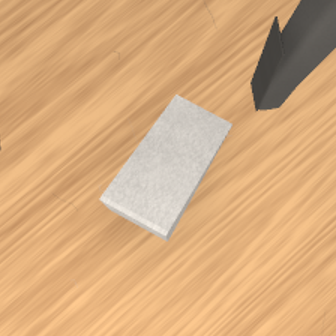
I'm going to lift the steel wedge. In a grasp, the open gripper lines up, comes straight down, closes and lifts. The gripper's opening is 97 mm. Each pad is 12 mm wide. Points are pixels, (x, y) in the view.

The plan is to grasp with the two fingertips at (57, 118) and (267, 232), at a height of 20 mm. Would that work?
Yes.
